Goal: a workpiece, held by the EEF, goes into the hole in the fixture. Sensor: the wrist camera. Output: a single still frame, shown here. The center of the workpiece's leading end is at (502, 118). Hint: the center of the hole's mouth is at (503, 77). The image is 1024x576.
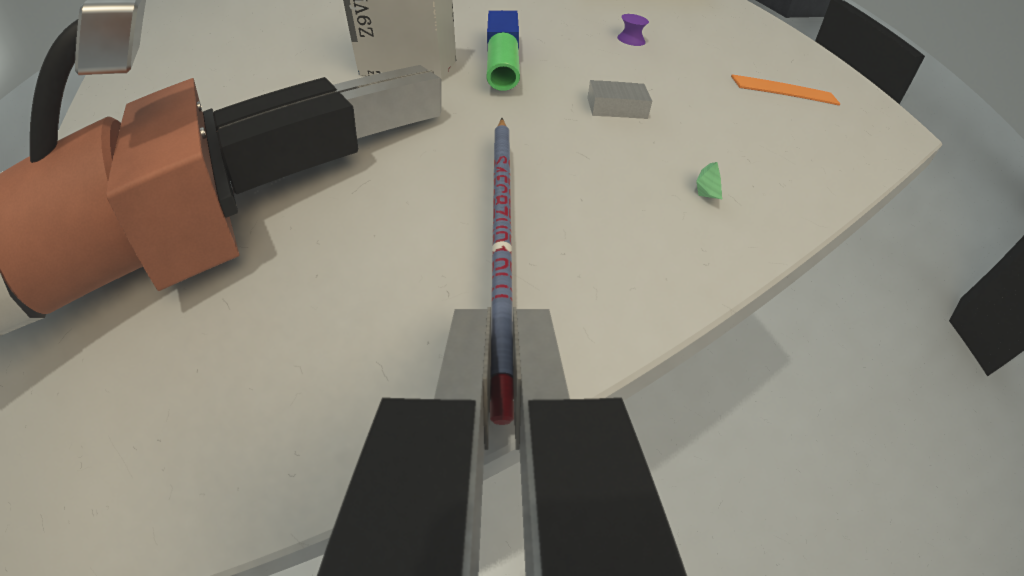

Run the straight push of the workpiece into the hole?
Yes. It's lined up and straight, so guide it straight in.
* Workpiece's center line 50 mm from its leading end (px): (502, 187)
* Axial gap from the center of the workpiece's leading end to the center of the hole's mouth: 42.9 mm
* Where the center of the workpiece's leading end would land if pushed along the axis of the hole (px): (502, 75)
